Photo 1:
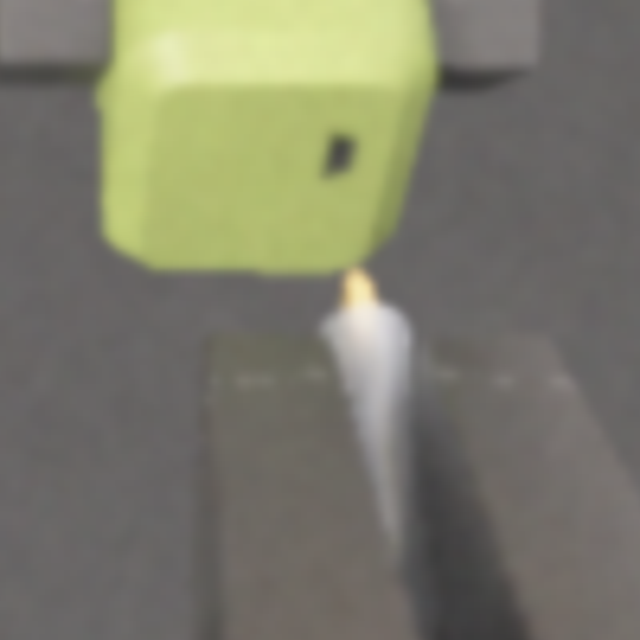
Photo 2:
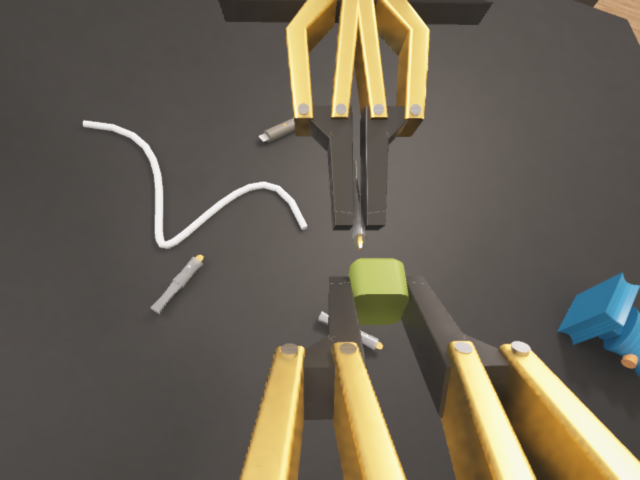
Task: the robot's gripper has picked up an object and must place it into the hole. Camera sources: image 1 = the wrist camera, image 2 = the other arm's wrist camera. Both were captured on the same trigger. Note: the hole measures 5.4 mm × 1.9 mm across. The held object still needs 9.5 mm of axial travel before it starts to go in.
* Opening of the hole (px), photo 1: [340, 155]
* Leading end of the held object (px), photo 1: [354, 279]
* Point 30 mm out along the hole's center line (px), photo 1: [383, 581]
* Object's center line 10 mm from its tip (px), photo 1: [368, 420]
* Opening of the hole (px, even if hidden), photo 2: [362, 269]
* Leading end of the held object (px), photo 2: [360, 248]
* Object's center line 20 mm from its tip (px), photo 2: [356, 210]
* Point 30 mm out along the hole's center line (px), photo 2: [356, 209]
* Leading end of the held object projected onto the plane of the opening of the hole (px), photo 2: [362, 269]
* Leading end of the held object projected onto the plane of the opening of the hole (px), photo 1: [341, 155]
